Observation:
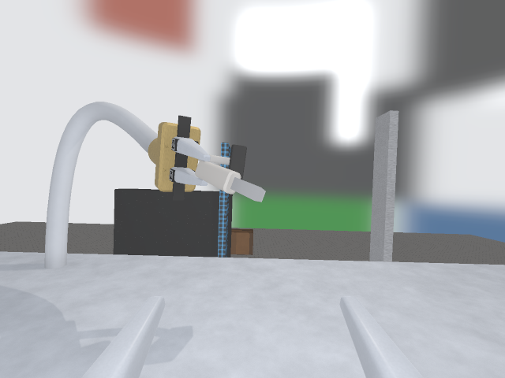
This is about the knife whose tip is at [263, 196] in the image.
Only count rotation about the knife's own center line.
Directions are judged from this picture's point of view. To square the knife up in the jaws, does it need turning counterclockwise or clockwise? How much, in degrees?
counterclockwise, 16°

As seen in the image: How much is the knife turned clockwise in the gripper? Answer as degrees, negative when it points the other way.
16

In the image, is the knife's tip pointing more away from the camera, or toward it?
toward

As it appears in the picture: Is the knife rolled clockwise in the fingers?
yes

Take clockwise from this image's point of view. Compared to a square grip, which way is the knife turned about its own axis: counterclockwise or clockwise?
clockwise
